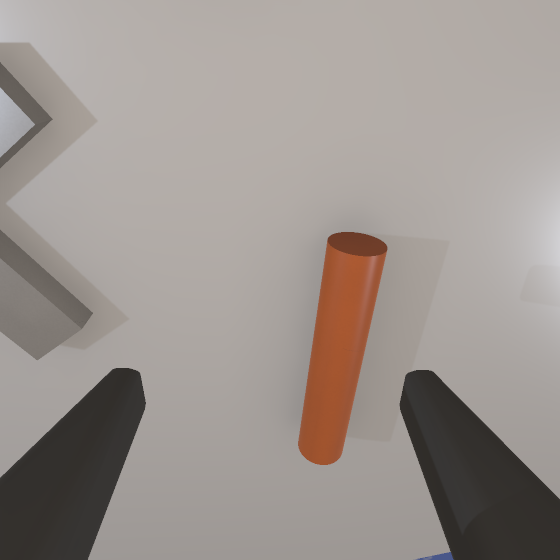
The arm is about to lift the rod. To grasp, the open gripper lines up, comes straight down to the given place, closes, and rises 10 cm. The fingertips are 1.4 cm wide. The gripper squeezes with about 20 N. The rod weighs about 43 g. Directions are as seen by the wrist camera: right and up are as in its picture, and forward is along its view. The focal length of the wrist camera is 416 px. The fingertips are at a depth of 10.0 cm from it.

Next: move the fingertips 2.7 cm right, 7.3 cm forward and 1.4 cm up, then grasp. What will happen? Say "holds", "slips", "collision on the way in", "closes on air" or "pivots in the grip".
holds

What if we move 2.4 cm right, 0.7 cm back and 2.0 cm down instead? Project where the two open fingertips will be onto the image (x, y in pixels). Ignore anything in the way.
[240, 487] and [518, 487]
